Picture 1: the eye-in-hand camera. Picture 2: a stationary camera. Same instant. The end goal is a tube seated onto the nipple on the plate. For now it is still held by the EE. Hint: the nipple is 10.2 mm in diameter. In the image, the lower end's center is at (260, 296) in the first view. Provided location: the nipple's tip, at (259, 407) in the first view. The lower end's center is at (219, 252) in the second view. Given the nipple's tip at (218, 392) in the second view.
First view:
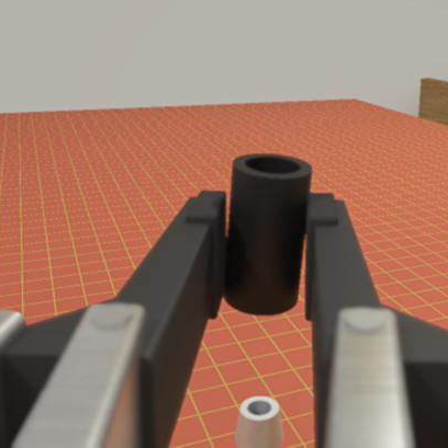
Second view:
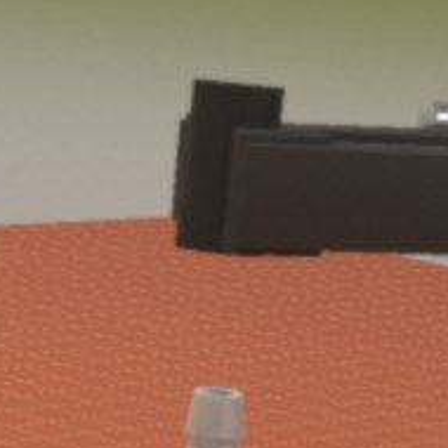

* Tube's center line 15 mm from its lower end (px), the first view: (266, 228)
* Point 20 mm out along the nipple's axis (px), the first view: (260, 318)
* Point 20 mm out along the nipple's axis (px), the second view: (229, 274)
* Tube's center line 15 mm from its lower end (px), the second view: (230, 161)
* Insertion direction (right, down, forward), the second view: [-0.08, 0.98, 0.17]
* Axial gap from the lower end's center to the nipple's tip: 23.7 mm
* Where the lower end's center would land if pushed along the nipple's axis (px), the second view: (206, 392)
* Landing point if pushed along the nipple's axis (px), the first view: (259, 401)

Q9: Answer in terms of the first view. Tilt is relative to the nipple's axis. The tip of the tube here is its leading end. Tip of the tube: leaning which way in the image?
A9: Left

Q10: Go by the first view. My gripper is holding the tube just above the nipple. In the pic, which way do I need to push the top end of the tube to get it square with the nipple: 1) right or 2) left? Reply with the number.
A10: 2

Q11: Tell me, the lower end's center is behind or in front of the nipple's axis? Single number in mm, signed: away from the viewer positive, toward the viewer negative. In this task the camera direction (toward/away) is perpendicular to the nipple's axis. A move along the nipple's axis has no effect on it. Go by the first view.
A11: 2.2

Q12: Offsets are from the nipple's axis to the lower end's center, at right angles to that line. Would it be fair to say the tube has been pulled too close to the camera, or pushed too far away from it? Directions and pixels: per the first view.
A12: pushed

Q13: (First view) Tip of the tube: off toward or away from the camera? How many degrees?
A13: Away, 4°

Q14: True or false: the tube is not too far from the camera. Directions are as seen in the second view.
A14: True
